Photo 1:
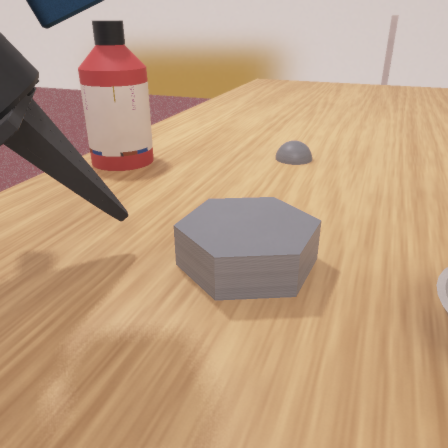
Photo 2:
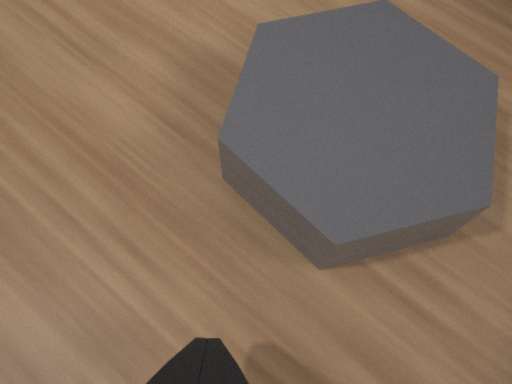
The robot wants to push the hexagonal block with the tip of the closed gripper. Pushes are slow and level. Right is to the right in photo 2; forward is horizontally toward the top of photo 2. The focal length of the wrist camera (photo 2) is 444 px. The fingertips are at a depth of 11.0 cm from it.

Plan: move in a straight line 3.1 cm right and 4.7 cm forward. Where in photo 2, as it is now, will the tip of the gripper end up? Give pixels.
(321, 176)

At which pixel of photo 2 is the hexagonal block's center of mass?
(353, 130)

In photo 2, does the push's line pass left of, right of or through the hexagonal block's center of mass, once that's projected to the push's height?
Through it

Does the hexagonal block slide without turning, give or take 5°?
Yes.
